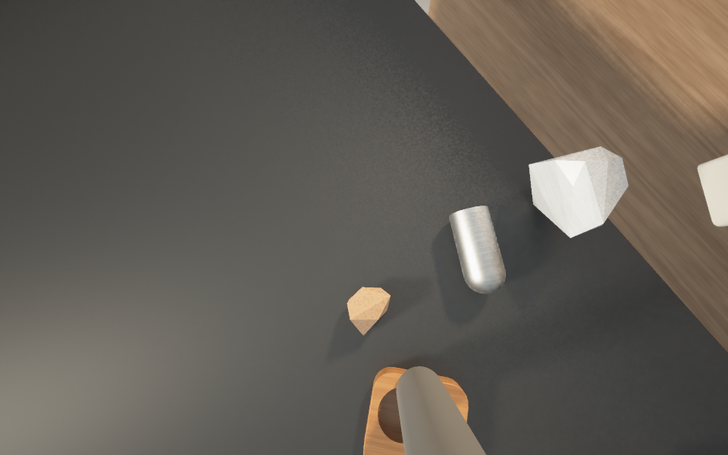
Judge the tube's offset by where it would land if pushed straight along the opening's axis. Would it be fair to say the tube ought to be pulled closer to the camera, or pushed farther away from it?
pushed
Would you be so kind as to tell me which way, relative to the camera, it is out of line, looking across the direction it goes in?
Toward the camera
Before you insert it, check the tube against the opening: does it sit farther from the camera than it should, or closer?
Closer
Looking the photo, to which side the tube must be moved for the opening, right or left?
Left
